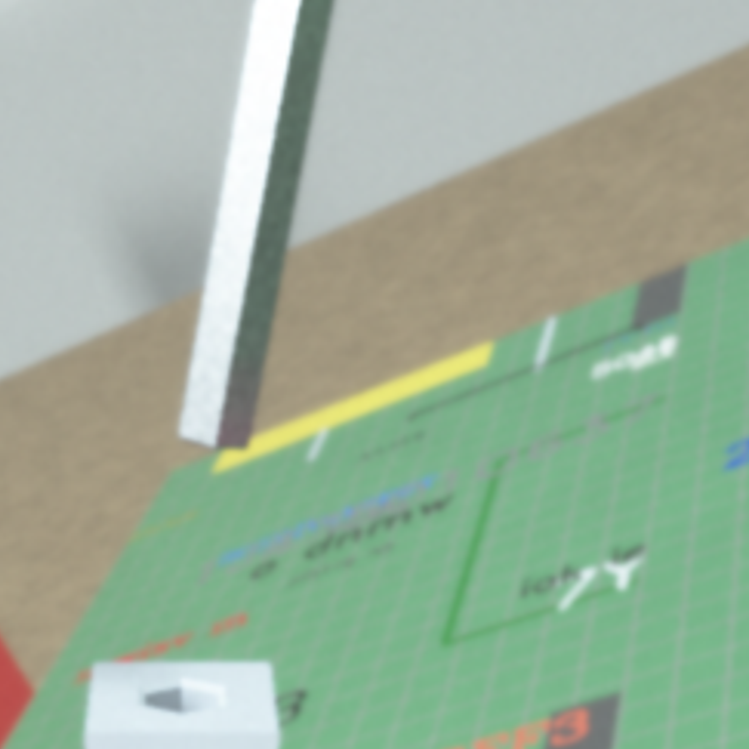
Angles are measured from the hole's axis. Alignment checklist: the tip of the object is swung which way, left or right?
left
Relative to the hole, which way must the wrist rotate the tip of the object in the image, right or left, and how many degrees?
Right, 10 degrees
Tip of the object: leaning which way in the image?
Left
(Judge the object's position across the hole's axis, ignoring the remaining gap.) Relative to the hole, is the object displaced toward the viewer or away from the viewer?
Away from the viewer
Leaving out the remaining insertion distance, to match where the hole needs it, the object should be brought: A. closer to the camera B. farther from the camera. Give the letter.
A
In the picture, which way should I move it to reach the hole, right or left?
left
